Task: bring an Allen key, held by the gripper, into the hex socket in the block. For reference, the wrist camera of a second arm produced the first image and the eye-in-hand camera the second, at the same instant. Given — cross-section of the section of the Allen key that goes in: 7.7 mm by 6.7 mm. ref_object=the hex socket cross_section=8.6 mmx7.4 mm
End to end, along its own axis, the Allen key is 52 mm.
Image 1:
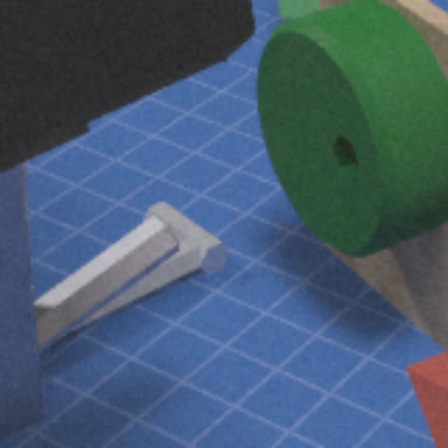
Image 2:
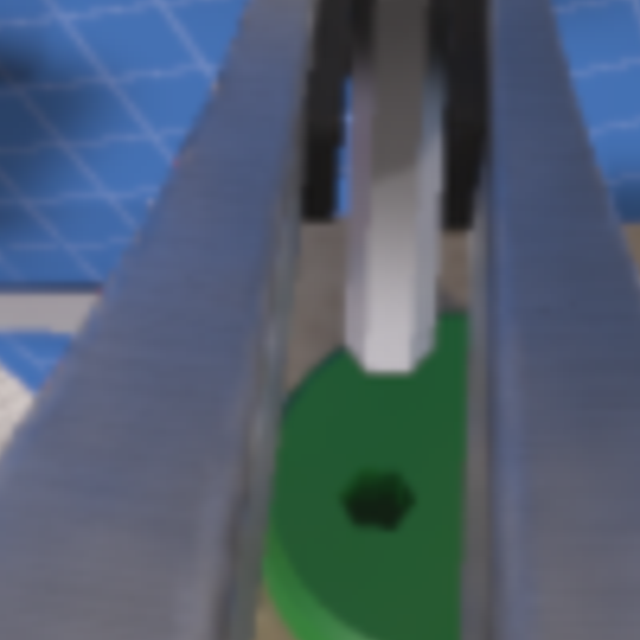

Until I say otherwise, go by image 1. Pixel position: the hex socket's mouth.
x=345, y=156
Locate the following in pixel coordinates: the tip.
x=168, y=231
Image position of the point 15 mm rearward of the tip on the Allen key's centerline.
x=96, y=284
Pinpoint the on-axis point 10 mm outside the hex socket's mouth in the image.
x=299, y=173
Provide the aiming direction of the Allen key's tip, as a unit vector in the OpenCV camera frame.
[0.74, -0.54, 0.40]
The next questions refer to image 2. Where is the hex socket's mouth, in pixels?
x=377, y=498
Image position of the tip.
x=389, y=348
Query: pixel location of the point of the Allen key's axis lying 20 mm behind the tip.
x=395, y=185
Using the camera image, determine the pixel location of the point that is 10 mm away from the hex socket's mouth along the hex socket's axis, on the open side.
x=380, y=467
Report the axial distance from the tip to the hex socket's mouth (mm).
36.4
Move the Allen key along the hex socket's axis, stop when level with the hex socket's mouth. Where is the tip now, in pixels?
x=376, y=482
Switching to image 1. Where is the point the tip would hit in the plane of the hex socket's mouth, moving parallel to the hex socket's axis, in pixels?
x=346, y=165
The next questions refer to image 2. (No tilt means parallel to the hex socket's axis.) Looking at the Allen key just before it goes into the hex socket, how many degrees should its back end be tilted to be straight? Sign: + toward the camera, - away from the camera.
+19°
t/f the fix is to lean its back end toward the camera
true
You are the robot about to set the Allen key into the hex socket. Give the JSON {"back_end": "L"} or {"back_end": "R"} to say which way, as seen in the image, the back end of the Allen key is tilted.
{"back_end": "L"}
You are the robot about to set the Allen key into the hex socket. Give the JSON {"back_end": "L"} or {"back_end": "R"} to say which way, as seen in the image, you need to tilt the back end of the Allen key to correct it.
{"back_end": "R"}
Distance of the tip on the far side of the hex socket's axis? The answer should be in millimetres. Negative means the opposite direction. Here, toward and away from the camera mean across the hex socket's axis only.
2.0
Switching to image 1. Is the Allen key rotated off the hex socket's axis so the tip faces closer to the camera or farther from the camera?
Closer
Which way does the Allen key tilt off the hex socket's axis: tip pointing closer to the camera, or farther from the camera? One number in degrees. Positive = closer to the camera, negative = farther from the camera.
11
